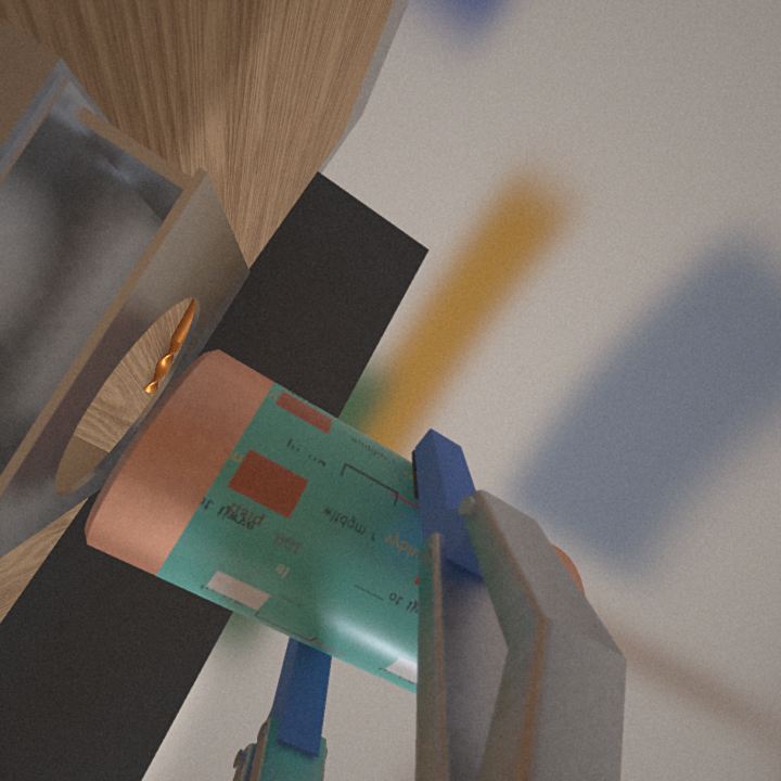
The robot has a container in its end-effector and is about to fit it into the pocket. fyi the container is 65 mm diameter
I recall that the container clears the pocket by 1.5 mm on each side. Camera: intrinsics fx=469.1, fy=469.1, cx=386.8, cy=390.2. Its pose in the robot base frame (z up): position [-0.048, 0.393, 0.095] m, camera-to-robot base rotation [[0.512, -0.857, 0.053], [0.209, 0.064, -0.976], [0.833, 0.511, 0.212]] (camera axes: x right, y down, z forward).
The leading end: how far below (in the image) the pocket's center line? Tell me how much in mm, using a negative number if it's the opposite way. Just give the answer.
+9.0
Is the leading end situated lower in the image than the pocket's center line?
yes
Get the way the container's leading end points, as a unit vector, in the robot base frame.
[0.00, 0.00, -1.00]
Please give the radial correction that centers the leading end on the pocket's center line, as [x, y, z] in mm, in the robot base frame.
[8.5, -3.4, 0.0]
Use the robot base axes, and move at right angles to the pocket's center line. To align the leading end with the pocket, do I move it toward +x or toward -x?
+x
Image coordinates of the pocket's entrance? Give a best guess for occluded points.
[136, 393]
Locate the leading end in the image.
[154, 438]
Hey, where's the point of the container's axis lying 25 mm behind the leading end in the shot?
[230, 477]
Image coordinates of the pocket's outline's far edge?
[153, 405]
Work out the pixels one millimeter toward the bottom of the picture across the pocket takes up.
3.4
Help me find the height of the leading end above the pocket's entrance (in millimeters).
11.7
